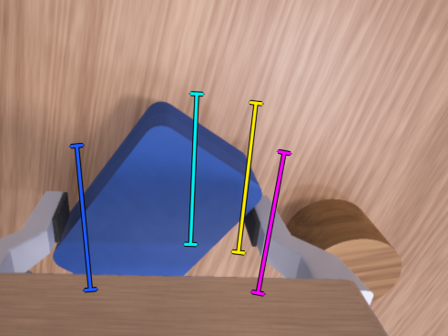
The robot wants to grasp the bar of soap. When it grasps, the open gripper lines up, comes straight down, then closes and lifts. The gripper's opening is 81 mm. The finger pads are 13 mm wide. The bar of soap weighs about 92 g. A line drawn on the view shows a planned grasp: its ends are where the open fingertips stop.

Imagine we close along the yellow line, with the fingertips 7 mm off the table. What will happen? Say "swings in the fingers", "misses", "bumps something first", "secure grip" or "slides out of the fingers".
slides out of the fingers
